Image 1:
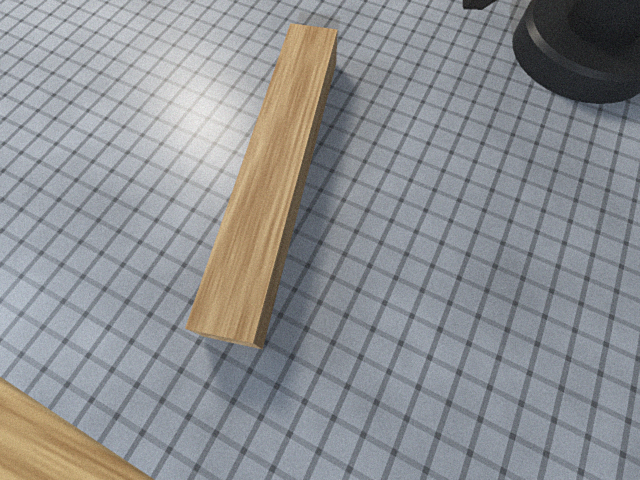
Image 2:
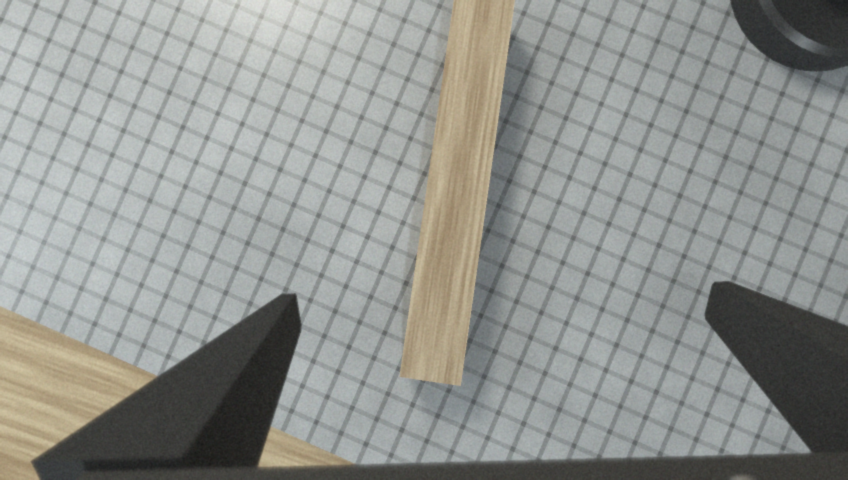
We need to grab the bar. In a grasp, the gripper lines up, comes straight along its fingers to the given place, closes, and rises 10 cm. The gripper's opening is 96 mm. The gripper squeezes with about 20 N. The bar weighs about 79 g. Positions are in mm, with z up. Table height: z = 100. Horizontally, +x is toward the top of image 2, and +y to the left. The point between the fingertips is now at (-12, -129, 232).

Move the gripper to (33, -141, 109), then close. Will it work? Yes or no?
Yes
